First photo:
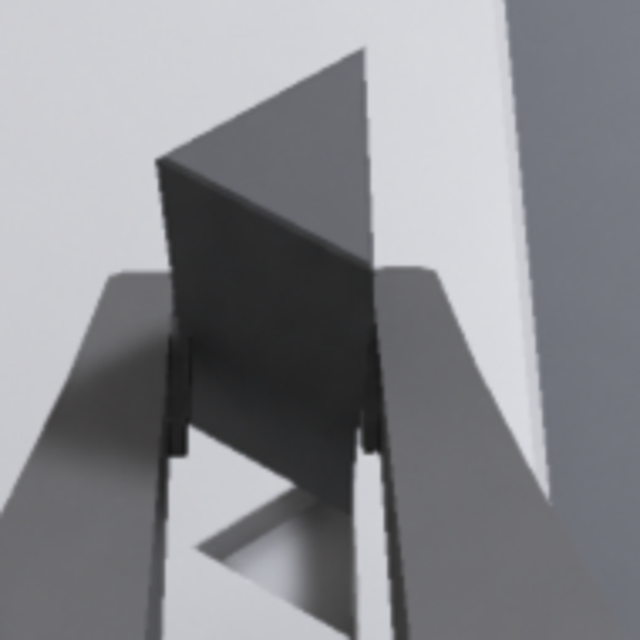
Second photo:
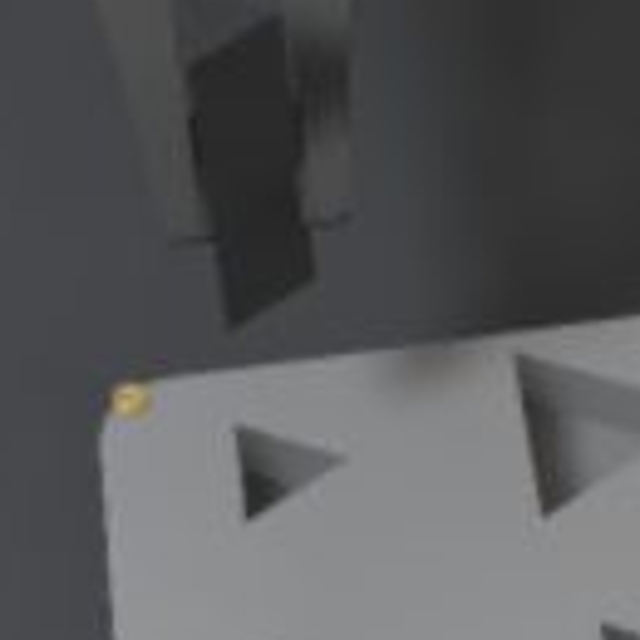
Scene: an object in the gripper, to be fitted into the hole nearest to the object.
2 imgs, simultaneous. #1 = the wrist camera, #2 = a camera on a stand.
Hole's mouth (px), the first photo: [300, 545]
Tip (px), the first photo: [295, 426]
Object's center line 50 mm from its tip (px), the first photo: [297, 210]
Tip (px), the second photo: [255, 289]
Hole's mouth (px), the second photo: [276, 466]
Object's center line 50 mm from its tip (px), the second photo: [221, 63]
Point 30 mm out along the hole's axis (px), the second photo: [258, 346]
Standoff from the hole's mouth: 43.4 mm
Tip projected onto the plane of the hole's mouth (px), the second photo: [281, 465]
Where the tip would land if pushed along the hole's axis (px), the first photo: [293, 547]
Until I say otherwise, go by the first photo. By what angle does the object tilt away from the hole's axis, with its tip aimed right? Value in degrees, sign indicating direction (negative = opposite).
0
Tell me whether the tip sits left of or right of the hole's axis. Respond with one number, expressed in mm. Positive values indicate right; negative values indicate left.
-0.8
